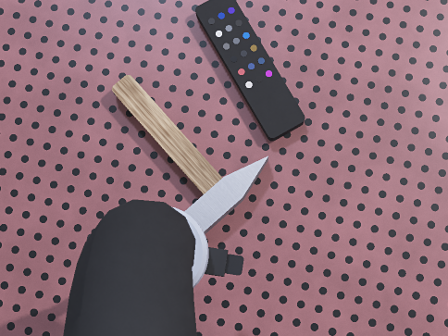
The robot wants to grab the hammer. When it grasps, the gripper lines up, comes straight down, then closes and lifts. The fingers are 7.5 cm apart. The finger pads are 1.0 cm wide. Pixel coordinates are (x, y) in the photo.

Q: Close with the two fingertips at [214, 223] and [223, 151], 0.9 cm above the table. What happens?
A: A finger hits the hammer on the way in.
